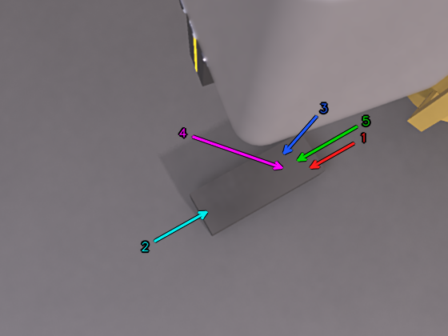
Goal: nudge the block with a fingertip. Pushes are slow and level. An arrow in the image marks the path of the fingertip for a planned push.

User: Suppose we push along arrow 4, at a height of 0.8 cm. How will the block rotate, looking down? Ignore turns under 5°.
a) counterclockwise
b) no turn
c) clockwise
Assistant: c
